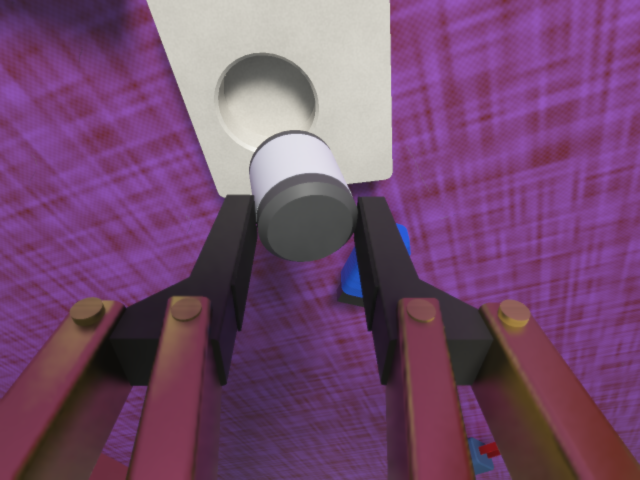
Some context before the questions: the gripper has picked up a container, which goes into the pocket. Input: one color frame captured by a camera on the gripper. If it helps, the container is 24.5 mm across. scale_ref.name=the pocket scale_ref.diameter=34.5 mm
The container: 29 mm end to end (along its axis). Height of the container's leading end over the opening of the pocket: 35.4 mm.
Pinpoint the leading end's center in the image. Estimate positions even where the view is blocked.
(291, 166)

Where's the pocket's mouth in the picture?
(266, 108)

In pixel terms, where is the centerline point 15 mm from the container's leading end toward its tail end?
(300, 195)

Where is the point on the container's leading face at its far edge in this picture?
(285, 195)

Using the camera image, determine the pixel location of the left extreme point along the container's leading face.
(255, 163)

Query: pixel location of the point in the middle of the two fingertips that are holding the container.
(306, 217)

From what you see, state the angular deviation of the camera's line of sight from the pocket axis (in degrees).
24

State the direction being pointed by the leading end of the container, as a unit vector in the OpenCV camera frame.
[-0.21, -0.66, 0.72]

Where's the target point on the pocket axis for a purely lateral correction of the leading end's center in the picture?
(254, 158)

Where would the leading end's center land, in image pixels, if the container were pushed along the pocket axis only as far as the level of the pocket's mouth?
(296, 114)

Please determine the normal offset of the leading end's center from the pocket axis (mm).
10.6

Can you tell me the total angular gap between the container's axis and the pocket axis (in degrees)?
12
